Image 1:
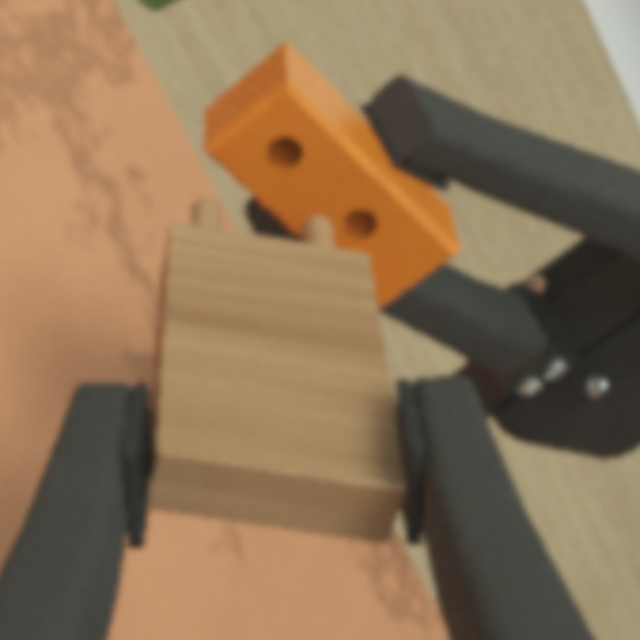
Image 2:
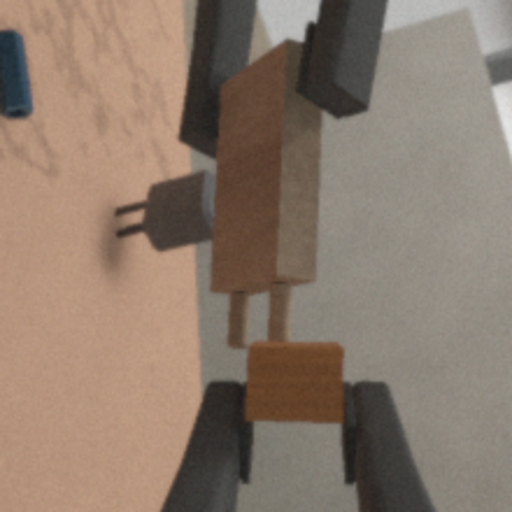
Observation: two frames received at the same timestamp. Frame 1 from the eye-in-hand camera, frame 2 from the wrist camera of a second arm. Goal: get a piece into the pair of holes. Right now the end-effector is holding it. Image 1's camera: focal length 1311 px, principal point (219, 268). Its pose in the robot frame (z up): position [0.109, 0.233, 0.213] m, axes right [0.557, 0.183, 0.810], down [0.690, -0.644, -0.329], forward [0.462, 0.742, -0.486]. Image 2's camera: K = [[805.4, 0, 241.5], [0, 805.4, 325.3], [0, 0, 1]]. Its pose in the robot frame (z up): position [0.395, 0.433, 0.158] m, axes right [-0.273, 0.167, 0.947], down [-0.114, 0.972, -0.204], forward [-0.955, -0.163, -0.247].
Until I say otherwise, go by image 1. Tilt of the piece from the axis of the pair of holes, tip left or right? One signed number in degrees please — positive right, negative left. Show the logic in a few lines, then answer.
Tip at (261, 217)
50 mm back along its center line: (270, 404)
If it were straight, that would be at (265, 407)
The difference has a component of 5.0 px right
At about 7.15 px/mm, that's 5.0 / 7.15 = 0.7 mm
Its back end leans asin(0.7 / 50) = 1° that way, so its tip points left
Final answer: -1

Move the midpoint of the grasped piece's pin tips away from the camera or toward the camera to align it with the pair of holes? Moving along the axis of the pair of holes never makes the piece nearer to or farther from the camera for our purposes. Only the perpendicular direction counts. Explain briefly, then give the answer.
Image 1: tip at (261, 217), pair of holes at (322, 189)
Image 2: tip at (256, 346), pair of holes at (301, 352)
Let g be the gap along the axis, d the offset away from image 1's camera, and s the offset to the right in image 1
s ≈ -10.7 mm
In image 1 it looks 3.7 mm out along the axis: 0.52 g + 0.86 d + 0.04 s = 3.7
In image 2 it looks 1.1 mm out along the axis: 1.0 g + 0.06 d + 0.05 s = 1.1
Solving: g = 1.4 mm, d = 4.0 mm
Final answer: toward

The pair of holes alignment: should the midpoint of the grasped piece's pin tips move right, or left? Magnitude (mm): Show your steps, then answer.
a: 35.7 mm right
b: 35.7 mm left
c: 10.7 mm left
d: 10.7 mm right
Tip at (261, 217), pair of holes at (322, 189)
Gap along the axis ≈ 1.5 mm
Pushed straight in, it lands at (261, 213)
Its miss has a component of 62.5 px left
Scale that way ≈ 5.85 px/mm
Offset = 62.5 / 5.85 = 10.7 mm
Final answer: d

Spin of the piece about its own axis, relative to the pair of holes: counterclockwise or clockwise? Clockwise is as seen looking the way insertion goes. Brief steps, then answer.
Across its tip, its midline runs from (191, 205) to (330, 229)
Matched to the pair of holes, that would run from (212, 172) to (308, 260)
So it's rolled about 35° counterclockwise
Final answer: counterclockwise

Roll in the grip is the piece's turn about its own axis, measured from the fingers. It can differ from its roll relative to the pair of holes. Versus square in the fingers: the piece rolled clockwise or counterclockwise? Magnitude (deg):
clockwise, 13°
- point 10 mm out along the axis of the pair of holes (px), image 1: (325, 220)
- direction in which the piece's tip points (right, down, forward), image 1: [0.00, -0.55, 0.83]
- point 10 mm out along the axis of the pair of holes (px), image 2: (302, 309)
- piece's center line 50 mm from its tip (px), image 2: (266, 142)
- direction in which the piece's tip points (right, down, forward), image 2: [-0.05, 0.99, -0.11]
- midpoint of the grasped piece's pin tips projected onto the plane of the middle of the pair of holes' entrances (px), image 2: (256, 352)
